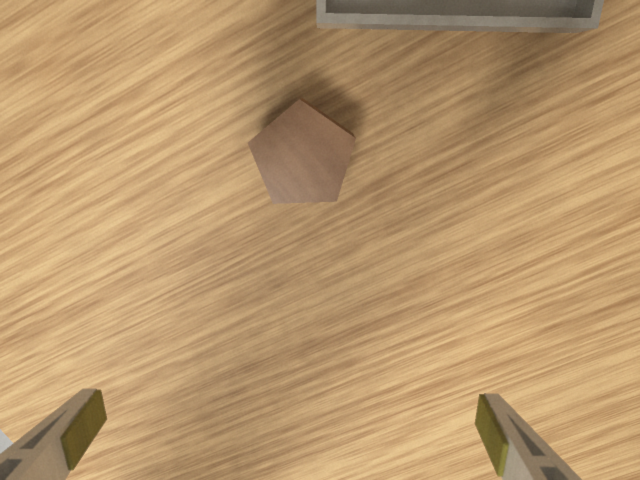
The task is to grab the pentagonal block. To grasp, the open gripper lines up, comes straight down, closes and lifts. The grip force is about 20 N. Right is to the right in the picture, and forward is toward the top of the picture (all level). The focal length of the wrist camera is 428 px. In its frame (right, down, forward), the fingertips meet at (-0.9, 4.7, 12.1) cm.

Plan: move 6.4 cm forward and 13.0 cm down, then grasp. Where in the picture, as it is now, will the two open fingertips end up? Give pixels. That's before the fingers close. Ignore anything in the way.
(205, 128) and (408, 129)

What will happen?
It's held firmly, and lifts cleanly.
